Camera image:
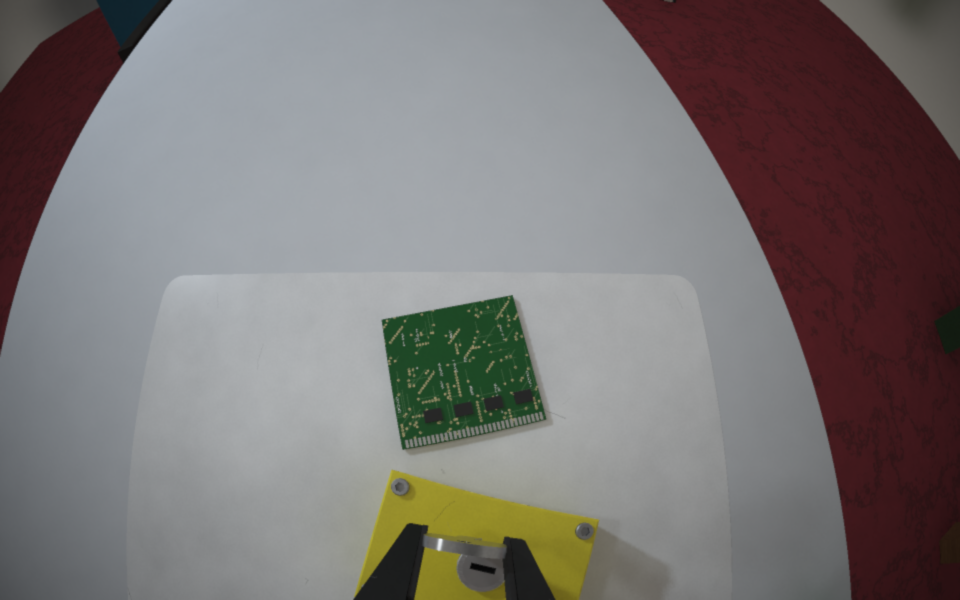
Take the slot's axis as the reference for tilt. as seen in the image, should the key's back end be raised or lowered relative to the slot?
it should be lowered.
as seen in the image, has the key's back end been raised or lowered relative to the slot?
it's been raised.
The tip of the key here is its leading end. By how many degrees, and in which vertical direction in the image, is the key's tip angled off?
4.1° down
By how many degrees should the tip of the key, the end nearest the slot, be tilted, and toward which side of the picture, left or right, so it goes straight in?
3.3° to the left
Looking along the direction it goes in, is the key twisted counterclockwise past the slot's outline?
Yes.
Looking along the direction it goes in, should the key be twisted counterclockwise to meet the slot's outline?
No.
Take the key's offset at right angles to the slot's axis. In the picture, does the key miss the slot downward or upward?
It misses upward in the picture.
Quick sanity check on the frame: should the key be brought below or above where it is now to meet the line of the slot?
Below
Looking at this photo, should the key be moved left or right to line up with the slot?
It should be moved right.
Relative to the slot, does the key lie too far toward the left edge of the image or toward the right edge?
It lies too far toward the left edge.
